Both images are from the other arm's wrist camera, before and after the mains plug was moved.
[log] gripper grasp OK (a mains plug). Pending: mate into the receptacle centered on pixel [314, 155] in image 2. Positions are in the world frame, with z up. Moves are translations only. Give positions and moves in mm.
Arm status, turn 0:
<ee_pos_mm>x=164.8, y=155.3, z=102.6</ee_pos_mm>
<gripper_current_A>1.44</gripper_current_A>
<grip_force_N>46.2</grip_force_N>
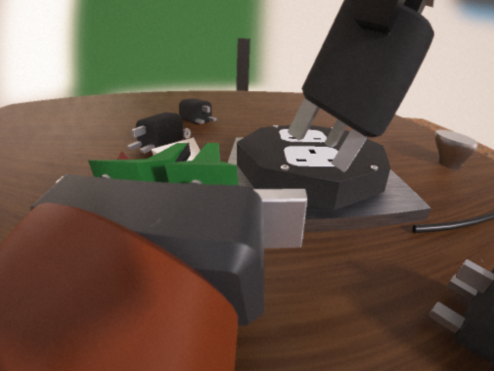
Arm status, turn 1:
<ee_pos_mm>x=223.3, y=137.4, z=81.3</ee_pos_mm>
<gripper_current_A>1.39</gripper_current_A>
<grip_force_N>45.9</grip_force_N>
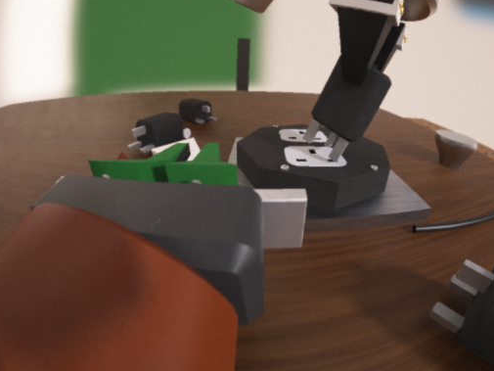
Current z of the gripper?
81.3
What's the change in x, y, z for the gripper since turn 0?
x=58.5, y=-17.9, z=-21.3
